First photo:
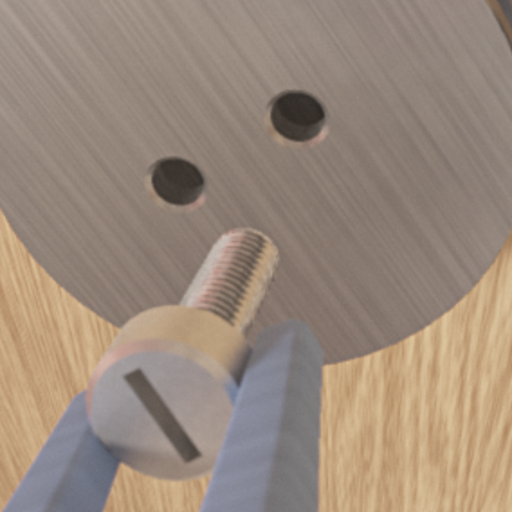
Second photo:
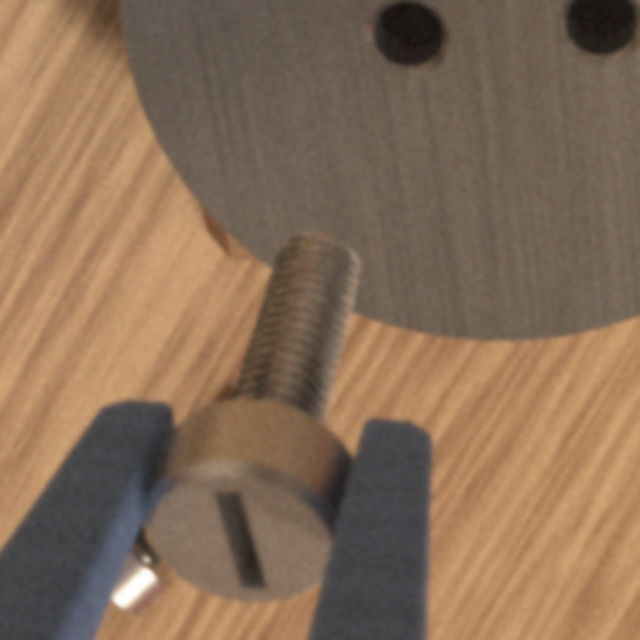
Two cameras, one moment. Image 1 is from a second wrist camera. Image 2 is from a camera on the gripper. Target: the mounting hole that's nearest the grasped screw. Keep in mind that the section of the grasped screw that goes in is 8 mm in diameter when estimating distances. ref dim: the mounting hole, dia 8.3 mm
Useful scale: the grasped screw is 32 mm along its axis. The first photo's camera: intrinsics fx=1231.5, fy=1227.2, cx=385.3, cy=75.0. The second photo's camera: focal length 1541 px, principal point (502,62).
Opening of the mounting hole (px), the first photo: (297,119)
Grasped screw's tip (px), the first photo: (246,257)
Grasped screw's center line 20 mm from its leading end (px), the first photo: (199,346)
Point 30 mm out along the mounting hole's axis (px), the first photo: (262,222)
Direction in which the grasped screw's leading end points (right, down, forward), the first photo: [0.13, -0.31, 0.94]
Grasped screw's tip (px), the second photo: (319,263)
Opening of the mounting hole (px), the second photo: (407,37)
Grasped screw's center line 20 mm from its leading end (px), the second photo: (275,420)
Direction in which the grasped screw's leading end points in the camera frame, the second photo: [0.08, -0.53, 0.85]
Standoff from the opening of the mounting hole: 4.39 cm
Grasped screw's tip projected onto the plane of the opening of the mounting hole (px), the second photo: (388,60)
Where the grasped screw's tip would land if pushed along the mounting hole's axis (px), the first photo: (301,97)
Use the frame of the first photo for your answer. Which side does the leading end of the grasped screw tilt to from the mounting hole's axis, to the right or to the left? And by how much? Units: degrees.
5° right
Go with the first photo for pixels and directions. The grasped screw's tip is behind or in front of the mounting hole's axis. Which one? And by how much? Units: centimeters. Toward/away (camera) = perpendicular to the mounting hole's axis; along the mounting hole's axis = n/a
0.37 cm in front
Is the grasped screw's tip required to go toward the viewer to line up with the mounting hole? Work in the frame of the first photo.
No
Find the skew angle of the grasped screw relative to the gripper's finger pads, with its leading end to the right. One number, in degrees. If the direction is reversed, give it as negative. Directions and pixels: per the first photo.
0
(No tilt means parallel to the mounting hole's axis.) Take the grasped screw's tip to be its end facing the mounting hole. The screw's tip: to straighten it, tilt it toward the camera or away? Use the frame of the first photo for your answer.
Toward, by 5°.
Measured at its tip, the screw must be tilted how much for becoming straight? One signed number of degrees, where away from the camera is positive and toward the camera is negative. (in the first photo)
-5°
